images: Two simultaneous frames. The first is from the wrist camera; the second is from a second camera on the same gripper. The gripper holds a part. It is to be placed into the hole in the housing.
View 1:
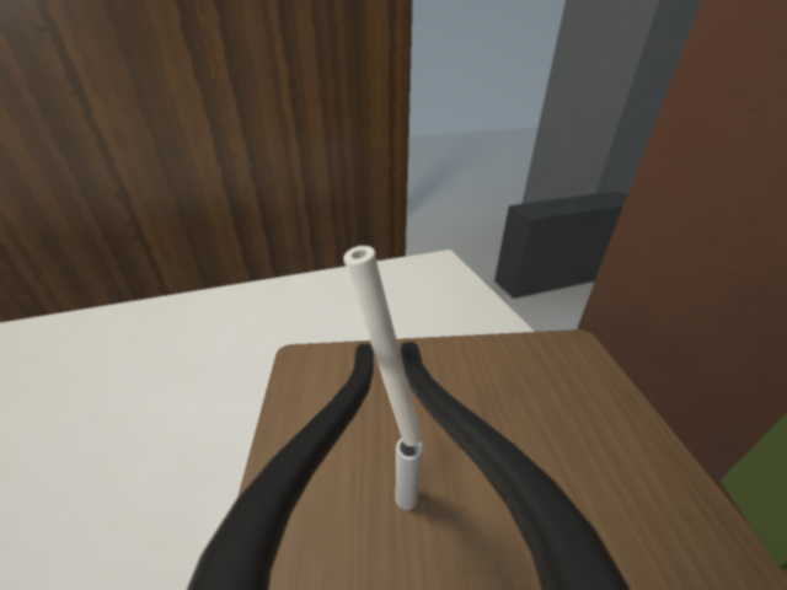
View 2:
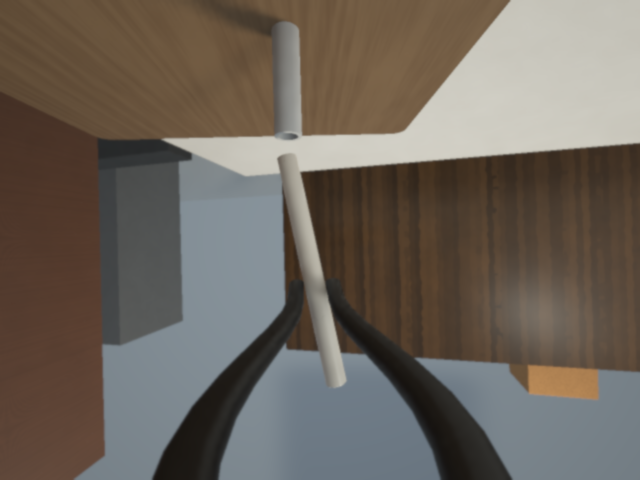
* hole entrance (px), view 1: (409, 447)
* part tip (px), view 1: (411, 437)
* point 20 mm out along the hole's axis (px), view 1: (410, 425)
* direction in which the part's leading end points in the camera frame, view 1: [0.18, 0.76, 0.63]
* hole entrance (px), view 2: (288, 136)
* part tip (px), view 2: (286, 157)
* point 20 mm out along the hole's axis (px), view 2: (289, 174)
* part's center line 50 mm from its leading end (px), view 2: (307, 250)
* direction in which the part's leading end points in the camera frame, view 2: [-0.22, -0.97, 0.07]
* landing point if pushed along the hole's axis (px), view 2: (286, 135)
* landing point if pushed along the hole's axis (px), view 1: (411, 449)

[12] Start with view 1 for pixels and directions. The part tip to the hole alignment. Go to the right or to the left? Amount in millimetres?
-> left, 1.2 mm

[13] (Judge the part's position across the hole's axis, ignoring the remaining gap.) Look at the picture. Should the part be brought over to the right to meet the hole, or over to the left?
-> left

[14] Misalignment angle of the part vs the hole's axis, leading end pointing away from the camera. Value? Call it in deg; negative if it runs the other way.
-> 6

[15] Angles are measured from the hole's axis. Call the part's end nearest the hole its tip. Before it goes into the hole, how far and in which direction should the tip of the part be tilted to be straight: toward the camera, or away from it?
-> 6° toward the camera

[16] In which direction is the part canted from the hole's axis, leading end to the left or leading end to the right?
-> right

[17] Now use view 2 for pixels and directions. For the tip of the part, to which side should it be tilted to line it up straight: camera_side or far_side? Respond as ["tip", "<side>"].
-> ["tip", "camera_side"]

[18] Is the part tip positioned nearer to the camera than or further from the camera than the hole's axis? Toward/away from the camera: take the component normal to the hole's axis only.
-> nearer

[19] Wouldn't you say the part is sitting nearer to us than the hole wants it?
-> Yes

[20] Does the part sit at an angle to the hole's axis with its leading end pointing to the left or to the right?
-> left

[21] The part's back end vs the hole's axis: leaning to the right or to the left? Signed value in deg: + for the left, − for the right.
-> -11
